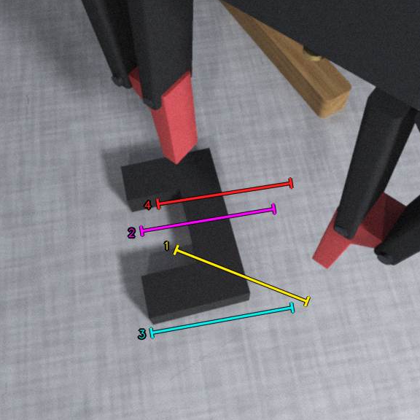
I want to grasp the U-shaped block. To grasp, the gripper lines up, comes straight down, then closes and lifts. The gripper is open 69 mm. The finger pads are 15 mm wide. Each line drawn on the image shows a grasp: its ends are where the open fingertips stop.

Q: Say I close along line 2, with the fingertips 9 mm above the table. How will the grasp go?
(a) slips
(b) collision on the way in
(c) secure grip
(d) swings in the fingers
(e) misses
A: c
